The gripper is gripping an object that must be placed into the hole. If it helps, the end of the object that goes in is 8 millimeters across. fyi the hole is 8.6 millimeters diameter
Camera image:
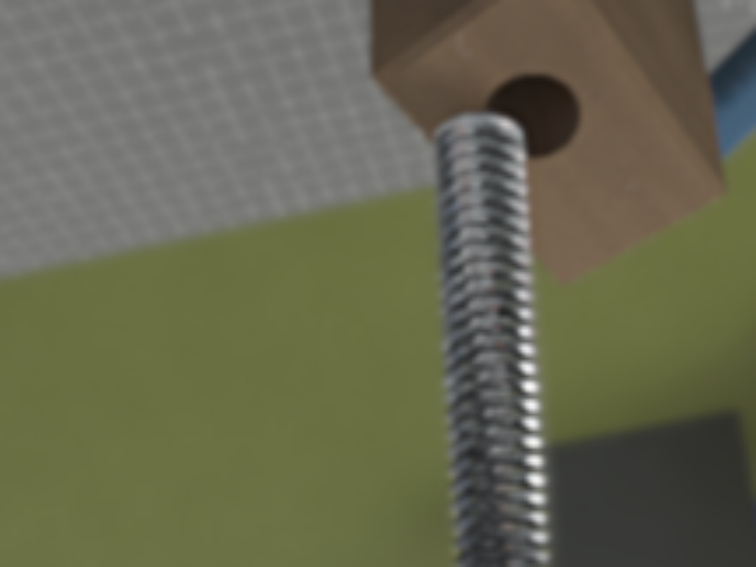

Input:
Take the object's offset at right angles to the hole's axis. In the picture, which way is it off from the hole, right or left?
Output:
left

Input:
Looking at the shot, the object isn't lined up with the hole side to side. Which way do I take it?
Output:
Right

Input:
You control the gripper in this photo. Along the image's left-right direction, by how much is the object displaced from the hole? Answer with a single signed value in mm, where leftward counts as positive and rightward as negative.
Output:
+4.8 mm

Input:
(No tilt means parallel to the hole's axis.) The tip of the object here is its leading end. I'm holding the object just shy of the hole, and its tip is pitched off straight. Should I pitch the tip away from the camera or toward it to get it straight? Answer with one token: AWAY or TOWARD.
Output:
AWAY

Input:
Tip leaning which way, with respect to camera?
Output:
Toward the camera.

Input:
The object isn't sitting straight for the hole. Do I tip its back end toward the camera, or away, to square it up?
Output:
Toward
